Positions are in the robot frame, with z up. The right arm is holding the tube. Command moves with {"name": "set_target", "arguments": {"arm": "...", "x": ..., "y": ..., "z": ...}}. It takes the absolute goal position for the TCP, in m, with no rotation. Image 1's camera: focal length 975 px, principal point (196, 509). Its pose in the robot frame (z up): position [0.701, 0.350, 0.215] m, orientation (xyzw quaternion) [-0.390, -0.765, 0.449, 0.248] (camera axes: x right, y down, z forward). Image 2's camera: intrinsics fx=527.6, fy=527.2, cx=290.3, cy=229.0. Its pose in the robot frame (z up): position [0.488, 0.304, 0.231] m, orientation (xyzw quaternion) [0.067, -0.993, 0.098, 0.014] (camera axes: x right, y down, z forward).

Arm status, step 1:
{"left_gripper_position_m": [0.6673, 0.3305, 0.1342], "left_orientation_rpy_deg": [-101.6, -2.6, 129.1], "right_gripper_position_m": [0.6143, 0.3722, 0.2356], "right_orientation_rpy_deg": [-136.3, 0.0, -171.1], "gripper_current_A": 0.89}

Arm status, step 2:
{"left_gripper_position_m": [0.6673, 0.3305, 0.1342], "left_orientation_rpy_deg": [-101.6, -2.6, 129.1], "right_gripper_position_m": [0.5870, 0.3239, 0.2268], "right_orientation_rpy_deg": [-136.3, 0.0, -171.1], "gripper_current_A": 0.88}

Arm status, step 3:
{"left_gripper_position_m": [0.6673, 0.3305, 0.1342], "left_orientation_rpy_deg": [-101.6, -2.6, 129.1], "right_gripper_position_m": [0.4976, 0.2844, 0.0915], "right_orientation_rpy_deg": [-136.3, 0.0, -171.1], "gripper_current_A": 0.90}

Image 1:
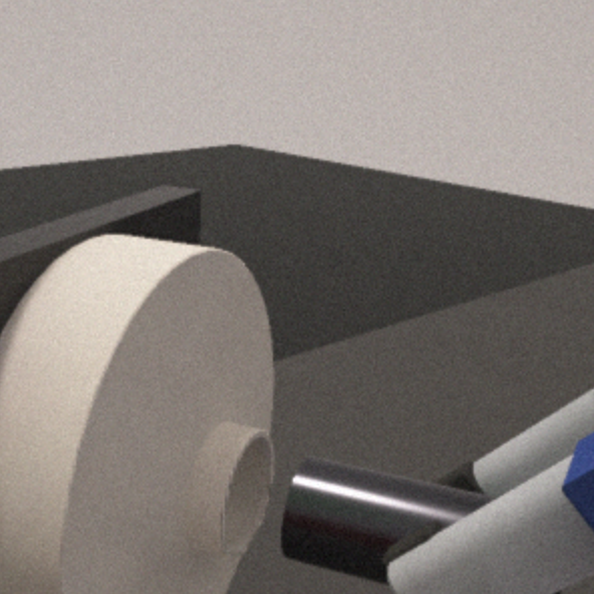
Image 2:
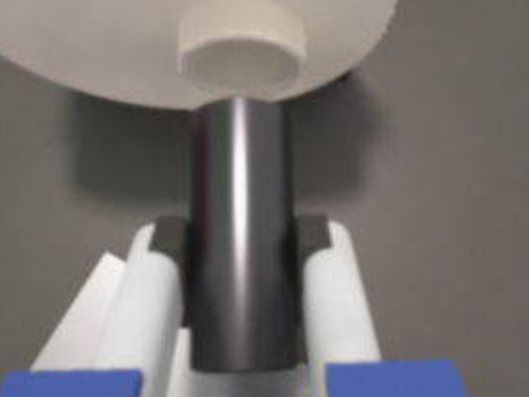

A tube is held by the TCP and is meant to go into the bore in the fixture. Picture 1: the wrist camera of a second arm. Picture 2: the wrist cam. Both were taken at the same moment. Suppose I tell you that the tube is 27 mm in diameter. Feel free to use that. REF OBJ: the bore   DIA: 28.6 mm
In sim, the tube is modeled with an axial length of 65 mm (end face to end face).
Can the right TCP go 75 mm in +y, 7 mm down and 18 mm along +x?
{"name": "set_target", "arguments": {"arm": "right", "x": 0.5156, "y": 0.3594, "z": 0.0845}}
